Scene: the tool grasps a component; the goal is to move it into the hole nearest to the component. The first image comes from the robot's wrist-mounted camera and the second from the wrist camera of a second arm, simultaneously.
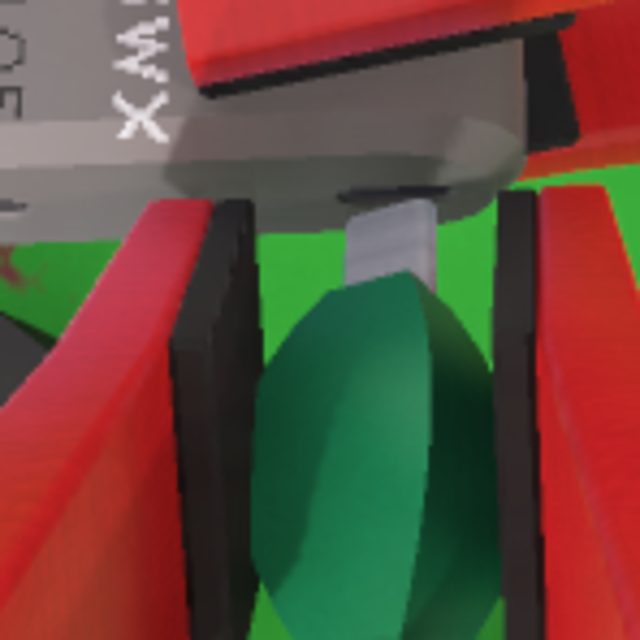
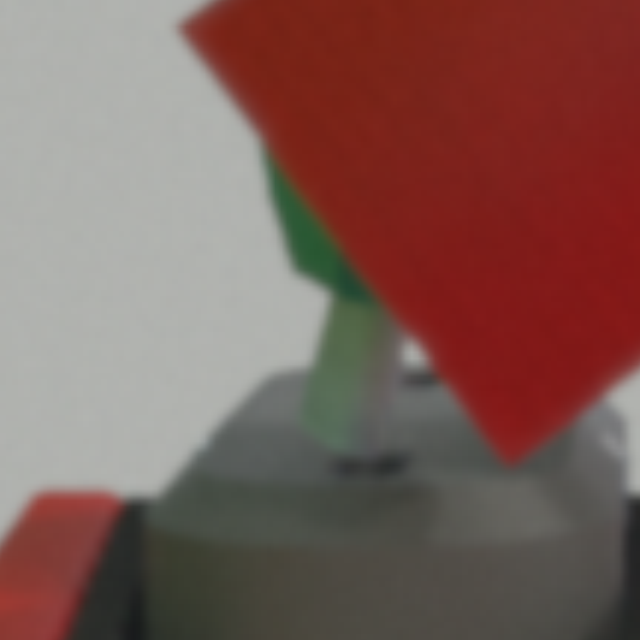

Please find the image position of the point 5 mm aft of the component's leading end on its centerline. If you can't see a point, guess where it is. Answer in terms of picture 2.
(366, 325)
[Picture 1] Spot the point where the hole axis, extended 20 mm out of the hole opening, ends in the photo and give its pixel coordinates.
(399, 510)
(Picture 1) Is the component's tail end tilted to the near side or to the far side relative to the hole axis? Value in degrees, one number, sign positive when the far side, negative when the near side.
-14.7
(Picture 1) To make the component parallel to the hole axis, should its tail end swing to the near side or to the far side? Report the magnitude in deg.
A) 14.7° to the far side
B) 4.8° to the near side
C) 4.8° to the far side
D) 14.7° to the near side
A
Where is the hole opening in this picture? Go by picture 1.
(396, 195)
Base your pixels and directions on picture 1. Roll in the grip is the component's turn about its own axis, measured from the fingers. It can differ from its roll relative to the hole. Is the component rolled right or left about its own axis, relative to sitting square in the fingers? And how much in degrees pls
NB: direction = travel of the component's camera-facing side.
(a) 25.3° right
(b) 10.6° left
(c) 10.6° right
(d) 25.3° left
d
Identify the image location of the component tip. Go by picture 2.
(336, 440)
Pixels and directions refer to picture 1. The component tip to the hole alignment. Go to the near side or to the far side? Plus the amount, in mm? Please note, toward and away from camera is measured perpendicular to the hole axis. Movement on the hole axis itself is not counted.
near side, 1.5 mm
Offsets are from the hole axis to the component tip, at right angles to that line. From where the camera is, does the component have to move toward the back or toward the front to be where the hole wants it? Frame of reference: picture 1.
front
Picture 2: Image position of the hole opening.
(370, 462)
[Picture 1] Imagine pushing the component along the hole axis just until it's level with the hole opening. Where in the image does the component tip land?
(391, 202)
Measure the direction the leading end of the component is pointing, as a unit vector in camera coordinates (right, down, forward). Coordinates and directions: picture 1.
[-0.02, -0.79, 0.61]
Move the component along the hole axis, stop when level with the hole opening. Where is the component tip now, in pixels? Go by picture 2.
(336, 460)
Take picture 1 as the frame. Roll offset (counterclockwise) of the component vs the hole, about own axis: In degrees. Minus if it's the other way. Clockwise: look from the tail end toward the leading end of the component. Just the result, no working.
25.4
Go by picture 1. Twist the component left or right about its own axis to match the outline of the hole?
right
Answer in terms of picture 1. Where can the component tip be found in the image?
(391, 215)
